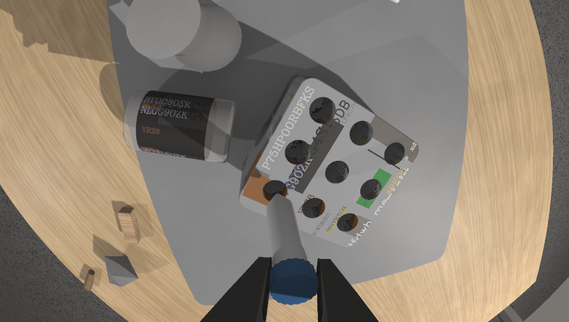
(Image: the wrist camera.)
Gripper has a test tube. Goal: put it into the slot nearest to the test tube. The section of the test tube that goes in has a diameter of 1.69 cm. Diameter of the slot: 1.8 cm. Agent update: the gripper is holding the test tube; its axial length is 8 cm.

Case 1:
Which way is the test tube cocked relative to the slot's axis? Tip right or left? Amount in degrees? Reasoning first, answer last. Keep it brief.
Tip at [277, 196]
50 mm back along its center line: [286, 245]
If it were straight, that would be at [285, 243]
The difference has a component of 1.1 px right
At about 1.97 px/mm, that's 1.1 / 1.97 = 0.6 mm
Its back end leans asin(0.6 / 50) = 1° that way, so its tip points left
So: 1 degree left

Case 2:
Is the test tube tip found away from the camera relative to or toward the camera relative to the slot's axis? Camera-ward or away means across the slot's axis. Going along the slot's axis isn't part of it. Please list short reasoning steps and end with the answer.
Tip at [277, 196], slot at [275, 191]
Gap along the axis ≈ 13.5 mm
Pushed straight in, it lands at [276, 187]
Its miss has a component of 3.8 px toward the camera
Scale that way ≈ 1.24 px/mm
Offset = 3.8 / 1.24 = 3.1 mm
So: Toward

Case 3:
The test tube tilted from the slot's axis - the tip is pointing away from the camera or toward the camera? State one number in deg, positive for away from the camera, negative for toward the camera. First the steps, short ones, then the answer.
Tip at [277, 196]
50 mm back along its center line: [286, 245]
If it were straight, that would be at [285, 243]
The difference has a component of 2.5 px away from the camera
At about 1.5 px/mm, that's 2.5 / 1.5 = 1.7 mm
Its back end leans asin(1.7 / 50) = 2° that way, so its tip points toward the camera
So: -2
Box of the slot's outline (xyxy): [262, 180, 287, 202]
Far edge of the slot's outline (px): [276, 202]
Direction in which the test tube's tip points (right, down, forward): [-0.11, -0.39, 0.91]
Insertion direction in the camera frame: [-0.10, -0.36, 0.93]
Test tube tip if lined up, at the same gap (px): [276, 200]
